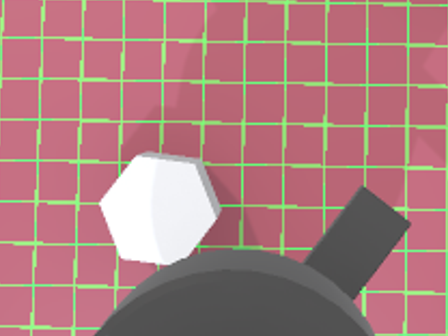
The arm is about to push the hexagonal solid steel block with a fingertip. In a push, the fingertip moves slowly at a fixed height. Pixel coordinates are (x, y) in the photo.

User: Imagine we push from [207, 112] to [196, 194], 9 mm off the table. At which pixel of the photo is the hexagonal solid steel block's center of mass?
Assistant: [162, 206]

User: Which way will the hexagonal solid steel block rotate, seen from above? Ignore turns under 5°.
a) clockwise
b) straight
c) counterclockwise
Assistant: a
